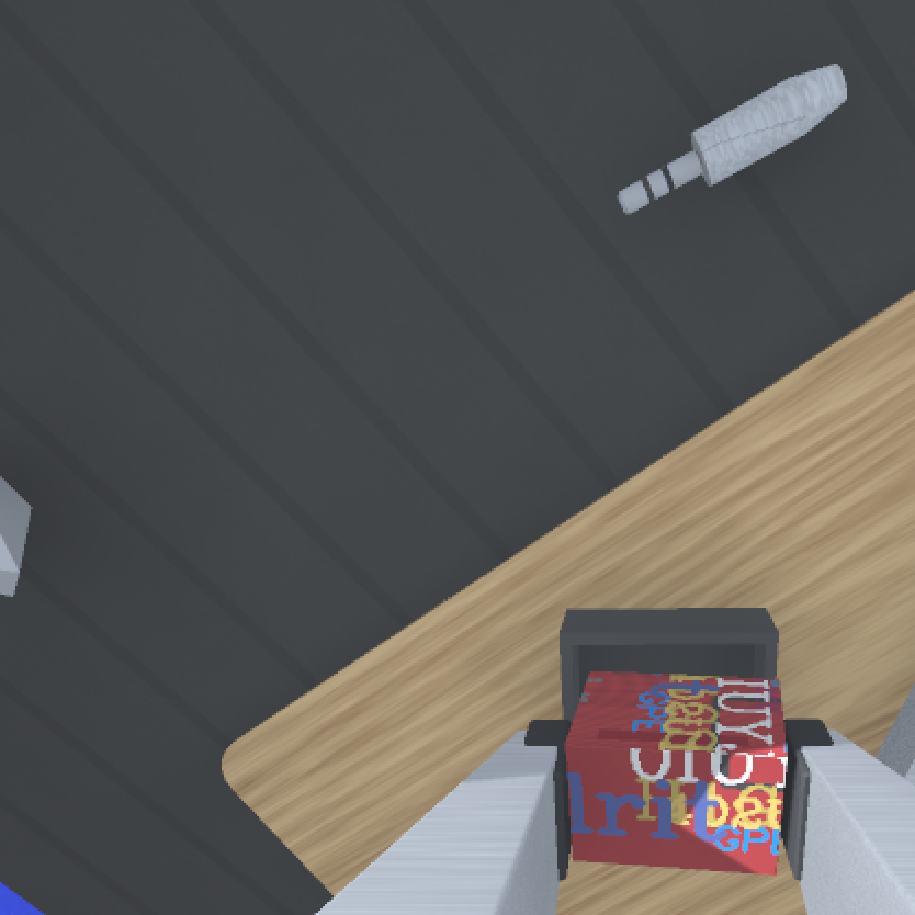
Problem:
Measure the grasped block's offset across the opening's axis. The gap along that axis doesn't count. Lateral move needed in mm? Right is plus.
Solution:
-2.2 mm
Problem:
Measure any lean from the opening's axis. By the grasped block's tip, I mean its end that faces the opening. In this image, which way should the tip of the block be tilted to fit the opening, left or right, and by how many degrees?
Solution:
Left, 7 degrees
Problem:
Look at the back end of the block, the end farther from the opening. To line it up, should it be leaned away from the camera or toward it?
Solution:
Toward it
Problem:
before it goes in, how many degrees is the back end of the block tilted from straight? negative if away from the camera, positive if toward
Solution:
-6°
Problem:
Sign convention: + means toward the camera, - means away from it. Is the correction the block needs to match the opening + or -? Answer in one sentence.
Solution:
The correction is +.
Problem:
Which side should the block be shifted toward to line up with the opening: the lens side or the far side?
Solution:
the lens side
